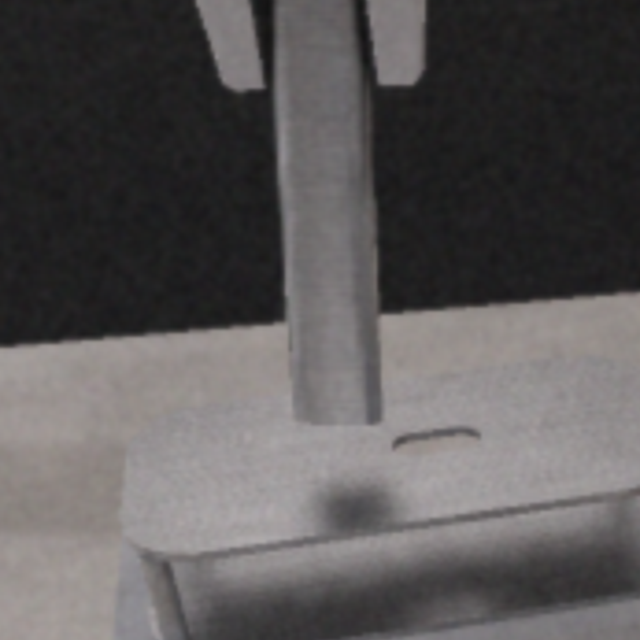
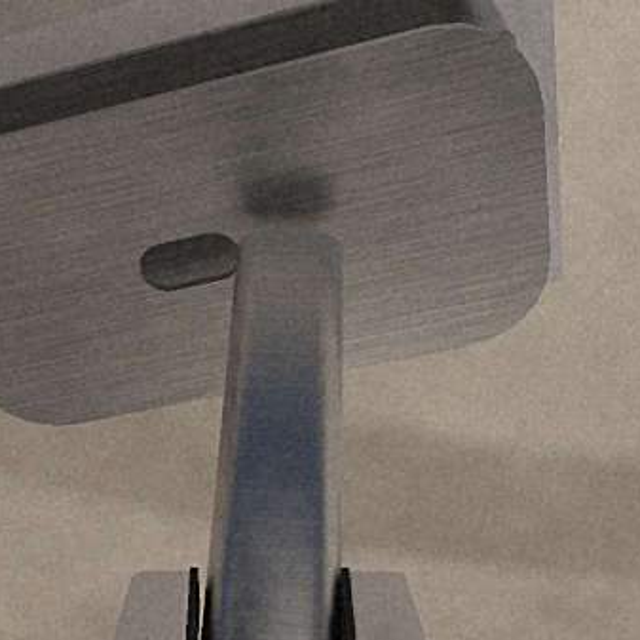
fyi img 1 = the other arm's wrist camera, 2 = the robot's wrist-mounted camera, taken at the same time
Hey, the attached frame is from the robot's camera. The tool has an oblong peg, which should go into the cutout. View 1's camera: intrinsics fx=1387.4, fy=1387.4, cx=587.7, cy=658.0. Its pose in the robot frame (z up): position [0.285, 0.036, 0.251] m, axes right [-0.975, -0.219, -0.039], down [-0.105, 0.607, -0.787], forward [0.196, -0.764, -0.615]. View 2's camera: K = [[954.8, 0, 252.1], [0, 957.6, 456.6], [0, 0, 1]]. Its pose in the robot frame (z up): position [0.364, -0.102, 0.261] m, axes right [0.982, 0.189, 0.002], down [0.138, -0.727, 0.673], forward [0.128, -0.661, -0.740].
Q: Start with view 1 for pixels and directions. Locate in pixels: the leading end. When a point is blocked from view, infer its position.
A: [338, 419]
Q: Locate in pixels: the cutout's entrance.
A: [436, 441]
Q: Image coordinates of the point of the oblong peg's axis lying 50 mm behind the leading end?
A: [323, 128]
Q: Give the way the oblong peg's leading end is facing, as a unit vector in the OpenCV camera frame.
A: [-0.03, 0.90, 0.43]
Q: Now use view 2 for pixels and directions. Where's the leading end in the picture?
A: [290, 252]
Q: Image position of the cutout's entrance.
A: [189, 262]
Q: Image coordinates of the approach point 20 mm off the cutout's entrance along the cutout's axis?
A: [183, 332]
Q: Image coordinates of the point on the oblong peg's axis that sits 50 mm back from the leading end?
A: [276, 531]
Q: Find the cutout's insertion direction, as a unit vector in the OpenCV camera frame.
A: [0.00, -0.67, 0.74]
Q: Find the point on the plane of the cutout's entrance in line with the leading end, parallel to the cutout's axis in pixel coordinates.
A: [288, 223]
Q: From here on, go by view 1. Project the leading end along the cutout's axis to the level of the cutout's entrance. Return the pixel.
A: [345, 461]
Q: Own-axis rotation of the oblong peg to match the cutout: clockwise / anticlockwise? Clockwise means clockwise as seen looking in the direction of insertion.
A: anticlockwise
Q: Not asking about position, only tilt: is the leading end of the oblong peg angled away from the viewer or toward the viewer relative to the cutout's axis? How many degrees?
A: toward, 11.5°
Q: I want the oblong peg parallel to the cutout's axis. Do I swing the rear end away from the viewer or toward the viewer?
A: toward
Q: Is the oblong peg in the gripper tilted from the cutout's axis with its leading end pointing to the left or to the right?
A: left
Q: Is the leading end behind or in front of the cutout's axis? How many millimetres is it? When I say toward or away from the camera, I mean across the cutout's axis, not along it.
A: in front, 3.6 mm
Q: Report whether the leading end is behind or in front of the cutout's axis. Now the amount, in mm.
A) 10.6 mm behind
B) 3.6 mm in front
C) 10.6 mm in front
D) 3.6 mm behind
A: B
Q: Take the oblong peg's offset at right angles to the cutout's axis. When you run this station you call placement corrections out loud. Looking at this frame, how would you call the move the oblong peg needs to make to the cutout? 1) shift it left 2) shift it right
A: 2
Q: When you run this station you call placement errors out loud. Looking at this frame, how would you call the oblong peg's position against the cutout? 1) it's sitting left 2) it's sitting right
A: 1
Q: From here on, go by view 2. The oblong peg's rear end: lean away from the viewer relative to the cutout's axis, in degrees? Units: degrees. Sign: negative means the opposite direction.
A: 12.5
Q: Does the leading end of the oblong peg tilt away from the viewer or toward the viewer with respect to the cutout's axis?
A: toward
